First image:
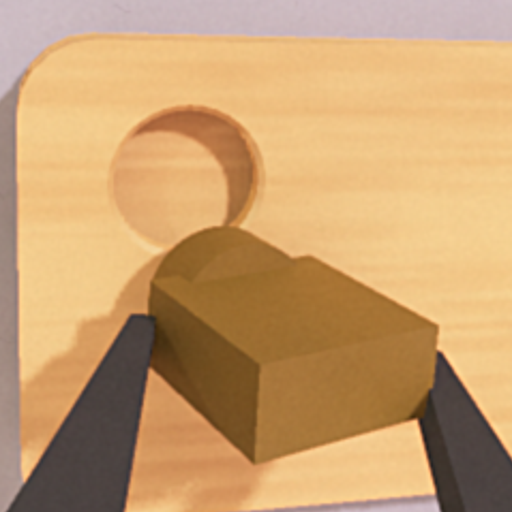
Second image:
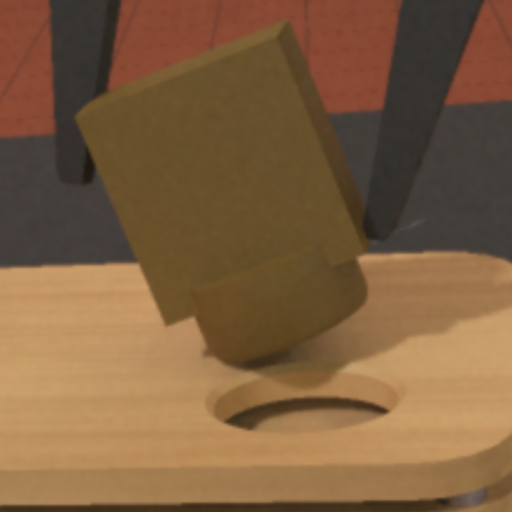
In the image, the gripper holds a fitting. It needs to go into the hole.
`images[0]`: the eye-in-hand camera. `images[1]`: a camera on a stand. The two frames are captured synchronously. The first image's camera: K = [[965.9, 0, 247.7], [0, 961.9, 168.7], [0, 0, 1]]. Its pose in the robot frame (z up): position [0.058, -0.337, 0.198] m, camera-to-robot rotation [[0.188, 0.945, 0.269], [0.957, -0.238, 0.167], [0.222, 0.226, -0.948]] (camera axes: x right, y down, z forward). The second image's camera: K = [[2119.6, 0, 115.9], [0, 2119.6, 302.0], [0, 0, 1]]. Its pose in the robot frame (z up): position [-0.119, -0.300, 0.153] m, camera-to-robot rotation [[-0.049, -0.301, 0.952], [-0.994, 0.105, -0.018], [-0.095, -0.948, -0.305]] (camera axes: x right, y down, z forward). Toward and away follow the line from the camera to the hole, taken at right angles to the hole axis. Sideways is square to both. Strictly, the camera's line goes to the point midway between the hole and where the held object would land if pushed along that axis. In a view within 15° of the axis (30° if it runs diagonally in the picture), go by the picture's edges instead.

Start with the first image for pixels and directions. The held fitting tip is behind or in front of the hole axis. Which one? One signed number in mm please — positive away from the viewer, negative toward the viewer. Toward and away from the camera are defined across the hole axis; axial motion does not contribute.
14
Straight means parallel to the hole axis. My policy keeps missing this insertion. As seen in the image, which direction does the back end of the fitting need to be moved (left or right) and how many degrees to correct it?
Left, 15 degrees
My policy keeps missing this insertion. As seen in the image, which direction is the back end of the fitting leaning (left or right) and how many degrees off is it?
Right, 15 degrees
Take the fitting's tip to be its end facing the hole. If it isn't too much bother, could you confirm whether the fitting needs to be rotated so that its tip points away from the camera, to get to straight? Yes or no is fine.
Yes
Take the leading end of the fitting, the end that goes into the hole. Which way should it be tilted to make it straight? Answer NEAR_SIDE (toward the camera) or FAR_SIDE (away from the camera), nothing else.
FAR_SIDE
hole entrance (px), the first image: (187, 183)
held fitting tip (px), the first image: (209, 291)
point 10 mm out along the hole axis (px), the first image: (200, 202)
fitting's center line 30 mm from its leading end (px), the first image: (340, 384)
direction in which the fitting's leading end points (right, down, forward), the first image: [-0.52, -0.24, 0.82]
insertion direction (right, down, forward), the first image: [-0.22, -0.23, 0.95]
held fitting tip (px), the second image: (291, 325)
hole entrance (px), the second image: (305, 395)
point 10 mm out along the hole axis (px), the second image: (298, 307)
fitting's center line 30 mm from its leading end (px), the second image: (189, 83)
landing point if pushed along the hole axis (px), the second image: (292, 350)
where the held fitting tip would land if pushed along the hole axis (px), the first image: (205, 284)
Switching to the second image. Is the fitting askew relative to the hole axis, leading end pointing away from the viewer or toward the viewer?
toward
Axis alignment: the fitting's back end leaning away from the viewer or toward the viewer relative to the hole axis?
away
